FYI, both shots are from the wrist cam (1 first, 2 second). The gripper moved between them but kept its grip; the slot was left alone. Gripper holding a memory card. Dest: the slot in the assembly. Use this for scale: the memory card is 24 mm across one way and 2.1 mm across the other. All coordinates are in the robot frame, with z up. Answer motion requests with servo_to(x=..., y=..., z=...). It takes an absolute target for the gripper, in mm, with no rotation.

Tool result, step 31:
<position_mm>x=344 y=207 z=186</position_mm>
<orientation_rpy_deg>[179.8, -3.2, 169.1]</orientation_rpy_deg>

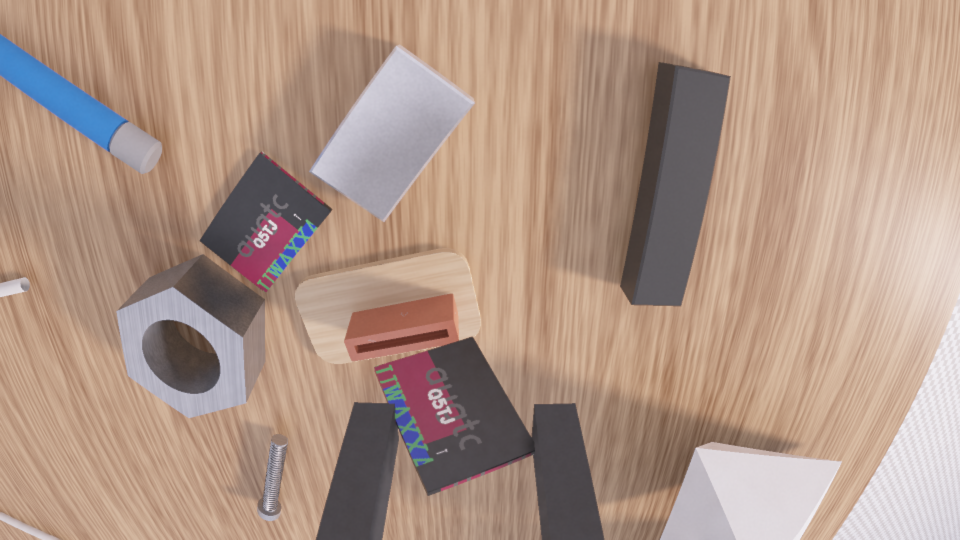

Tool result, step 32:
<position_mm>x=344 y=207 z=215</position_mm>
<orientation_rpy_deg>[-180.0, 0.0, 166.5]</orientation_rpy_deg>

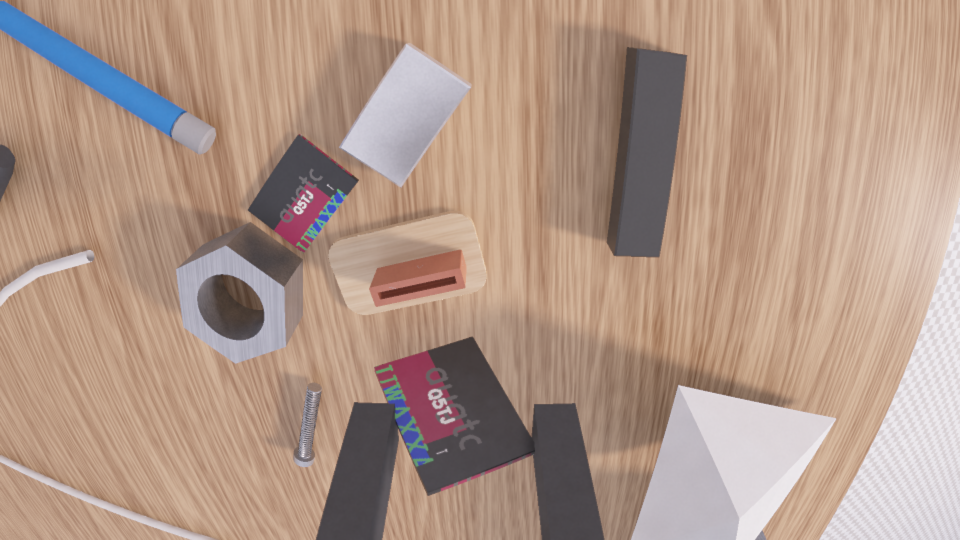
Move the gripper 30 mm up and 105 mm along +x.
servo_to(x=449, y=207, z=245)
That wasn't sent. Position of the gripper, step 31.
x=344 y=207 z=186
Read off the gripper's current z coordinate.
215
